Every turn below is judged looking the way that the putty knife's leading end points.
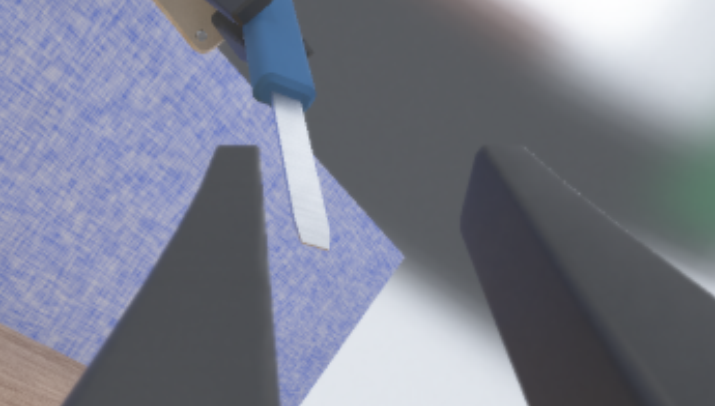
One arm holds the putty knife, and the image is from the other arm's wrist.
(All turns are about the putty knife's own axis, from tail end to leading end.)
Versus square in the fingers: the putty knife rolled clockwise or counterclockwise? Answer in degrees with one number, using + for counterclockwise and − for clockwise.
-30
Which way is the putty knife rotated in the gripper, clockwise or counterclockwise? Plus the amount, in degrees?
clockwise, 30°
